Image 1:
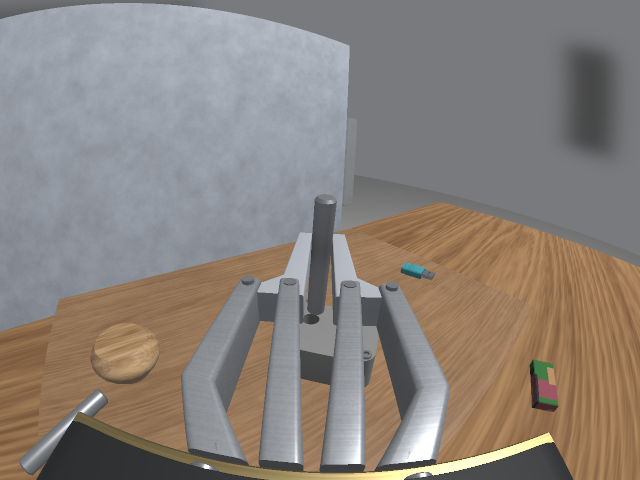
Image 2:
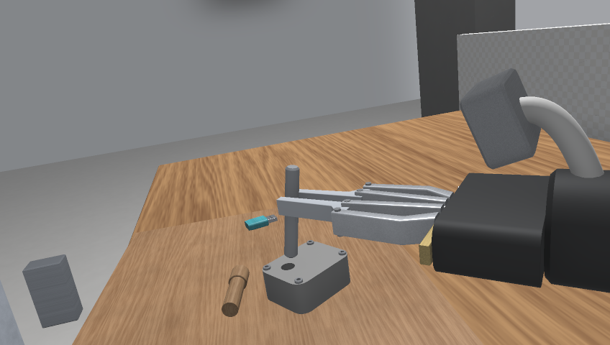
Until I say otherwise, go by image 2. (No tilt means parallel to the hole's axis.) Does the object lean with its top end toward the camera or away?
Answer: toward
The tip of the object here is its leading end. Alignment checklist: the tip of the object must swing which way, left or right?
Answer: right
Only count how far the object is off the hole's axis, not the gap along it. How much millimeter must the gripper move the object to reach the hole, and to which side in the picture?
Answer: 4 mm to the left
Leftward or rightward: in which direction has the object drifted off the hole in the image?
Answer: Rightward
